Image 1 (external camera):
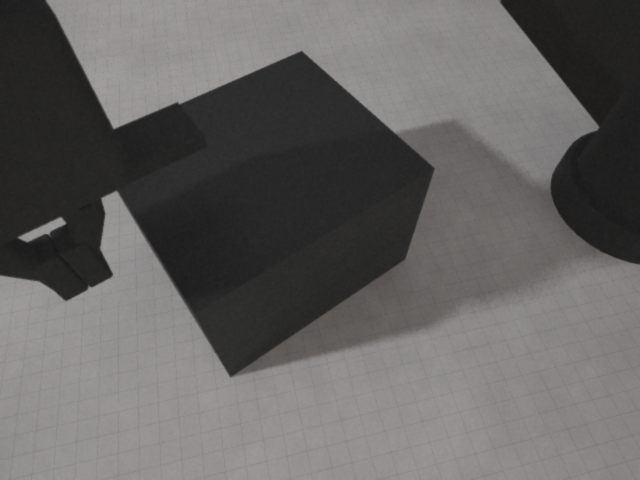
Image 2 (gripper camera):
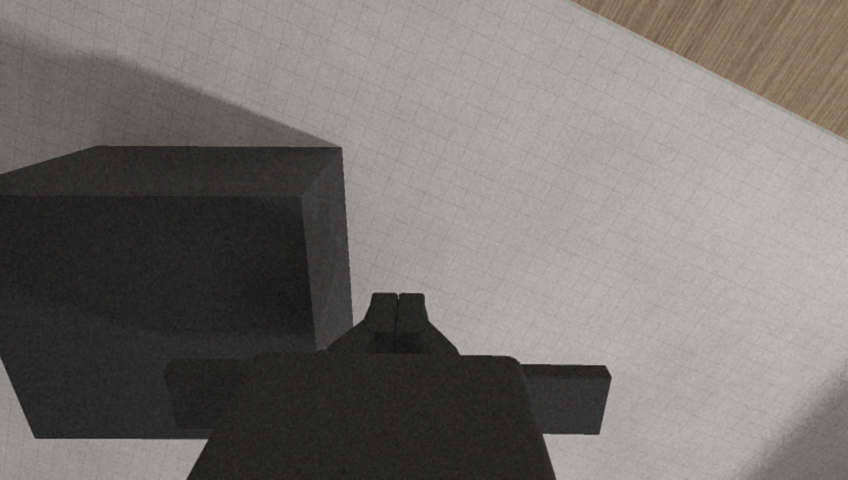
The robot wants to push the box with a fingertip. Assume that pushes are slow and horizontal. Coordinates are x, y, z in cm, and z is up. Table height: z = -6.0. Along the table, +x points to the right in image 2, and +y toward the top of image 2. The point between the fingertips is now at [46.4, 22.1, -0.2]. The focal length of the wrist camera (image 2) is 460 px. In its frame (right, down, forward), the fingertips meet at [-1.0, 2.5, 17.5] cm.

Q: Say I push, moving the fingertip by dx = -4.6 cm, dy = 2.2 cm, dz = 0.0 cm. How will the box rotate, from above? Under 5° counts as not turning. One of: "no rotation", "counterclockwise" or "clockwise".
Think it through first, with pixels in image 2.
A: The push goes from [398, 306] to [270, 253].
In image 2, it goes mostly left.
The center of mass is at [201, 280]. Projected to the push's height, it's at [177, 305].
The push's line passes above the center of mass.
Pushing left, above the center of mass, turns it counterclockwise.
Answer: counterclockwise

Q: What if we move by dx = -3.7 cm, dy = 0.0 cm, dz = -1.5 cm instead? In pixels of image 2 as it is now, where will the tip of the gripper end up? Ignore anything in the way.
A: [310, 286]

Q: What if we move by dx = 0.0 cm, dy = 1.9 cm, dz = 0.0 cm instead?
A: [397, 260]

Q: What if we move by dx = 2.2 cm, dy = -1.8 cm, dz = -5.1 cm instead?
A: [448, 285]

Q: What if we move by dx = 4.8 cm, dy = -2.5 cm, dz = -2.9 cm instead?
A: [507, 320]
